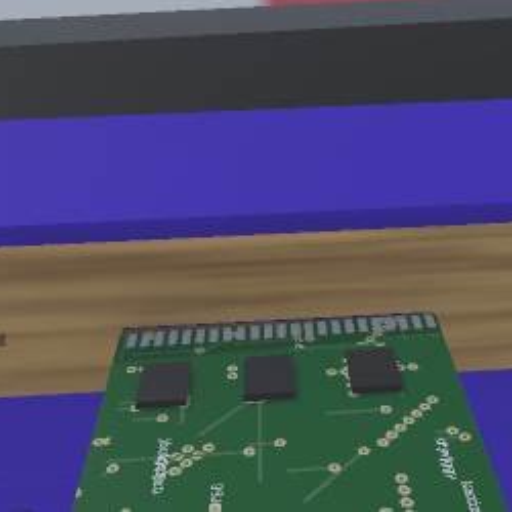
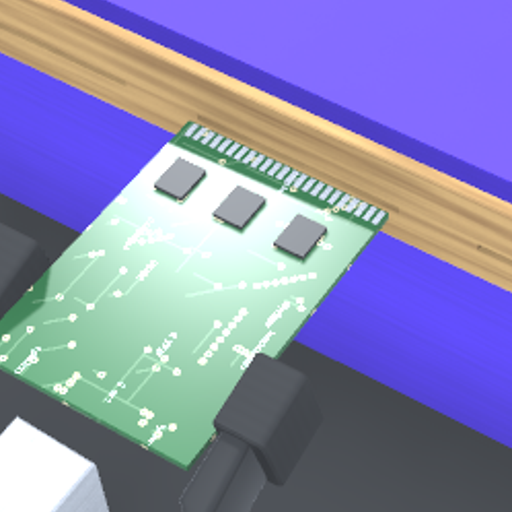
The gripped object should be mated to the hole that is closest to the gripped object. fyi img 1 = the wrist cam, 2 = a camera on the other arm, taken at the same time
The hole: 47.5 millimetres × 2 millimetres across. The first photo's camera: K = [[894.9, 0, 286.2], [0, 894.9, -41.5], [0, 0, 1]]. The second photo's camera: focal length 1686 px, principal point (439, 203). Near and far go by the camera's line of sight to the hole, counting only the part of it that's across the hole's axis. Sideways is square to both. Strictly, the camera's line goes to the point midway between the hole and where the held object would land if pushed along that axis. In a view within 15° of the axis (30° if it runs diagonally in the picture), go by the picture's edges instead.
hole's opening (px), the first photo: (278, 325)
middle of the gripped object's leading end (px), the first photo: (278, 327)
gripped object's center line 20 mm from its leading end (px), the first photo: (282, 412)
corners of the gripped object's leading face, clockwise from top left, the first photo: (123, 333), (431, 312), (432, 322), (124, 343)
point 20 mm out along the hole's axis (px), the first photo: (284, 413)
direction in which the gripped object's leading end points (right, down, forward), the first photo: [-0.03, -0.13, 0.99]
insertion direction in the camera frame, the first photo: [-0.05, -0.18, 0.98]
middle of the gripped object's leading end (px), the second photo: (287, 167)
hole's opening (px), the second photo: (295, 162)
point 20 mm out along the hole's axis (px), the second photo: (240, 232)
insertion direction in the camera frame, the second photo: [0.49, -0.68, 0.54]
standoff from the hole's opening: 2.9 mm
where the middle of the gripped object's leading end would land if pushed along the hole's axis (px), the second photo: (295, 158)
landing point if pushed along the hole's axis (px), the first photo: (277, 316)
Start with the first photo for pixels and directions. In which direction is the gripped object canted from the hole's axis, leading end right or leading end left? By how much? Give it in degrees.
0.9° right
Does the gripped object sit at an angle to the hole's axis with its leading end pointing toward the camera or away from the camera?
away
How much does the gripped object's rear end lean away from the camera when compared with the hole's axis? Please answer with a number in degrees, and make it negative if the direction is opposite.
-2.6
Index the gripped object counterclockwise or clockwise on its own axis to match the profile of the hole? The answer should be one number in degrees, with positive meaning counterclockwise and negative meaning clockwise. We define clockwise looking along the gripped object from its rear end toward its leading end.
-1.4
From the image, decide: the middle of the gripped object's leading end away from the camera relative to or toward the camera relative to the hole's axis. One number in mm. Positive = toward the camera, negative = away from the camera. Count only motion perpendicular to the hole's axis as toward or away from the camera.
1.5
